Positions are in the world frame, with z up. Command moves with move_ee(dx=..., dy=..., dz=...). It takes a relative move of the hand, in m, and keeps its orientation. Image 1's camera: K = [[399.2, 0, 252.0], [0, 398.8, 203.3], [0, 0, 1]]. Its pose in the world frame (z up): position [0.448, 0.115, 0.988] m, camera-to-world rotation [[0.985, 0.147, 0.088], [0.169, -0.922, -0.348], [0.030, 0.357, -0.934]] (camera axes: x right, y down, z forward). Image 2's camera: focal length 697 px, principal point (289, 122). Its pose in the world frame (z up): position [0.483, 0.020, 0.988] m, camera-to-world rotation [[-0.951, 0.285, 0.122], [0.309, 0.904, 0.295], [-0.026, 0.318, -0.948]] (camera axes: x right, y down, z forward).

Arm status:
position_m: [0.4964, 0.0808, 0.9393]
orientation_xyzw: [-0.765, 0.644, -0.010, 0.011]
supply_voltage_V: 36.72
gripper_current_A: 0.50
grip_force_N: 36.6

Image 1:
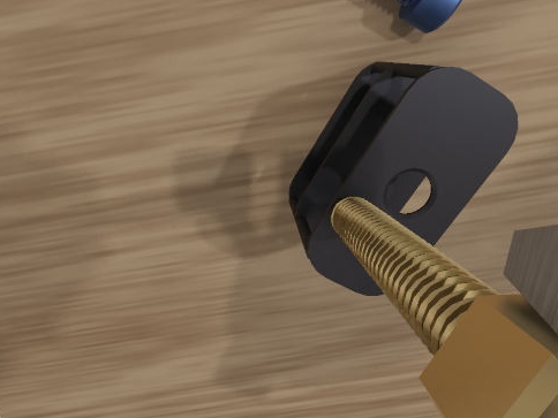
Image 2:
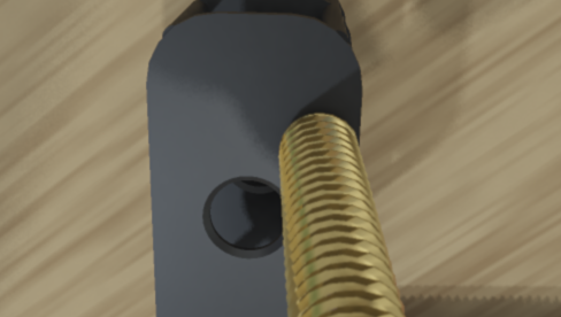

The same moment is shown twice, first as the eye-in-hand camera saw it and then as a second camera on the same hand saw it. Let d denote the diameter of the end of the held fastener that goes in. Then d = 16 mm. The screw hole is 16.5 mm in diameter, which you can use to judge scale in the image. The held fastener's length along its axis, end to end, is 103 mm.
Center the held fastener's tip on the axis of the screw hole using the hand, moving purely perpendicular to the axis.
move_ee(dx=0.0188, dy=0.0113, dz=0.0000)

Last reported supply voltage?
36.72 V

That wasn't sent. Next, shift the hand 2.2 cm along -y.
move_ee(dx=0.0000, dy=-0.0220, dz=0.0000)
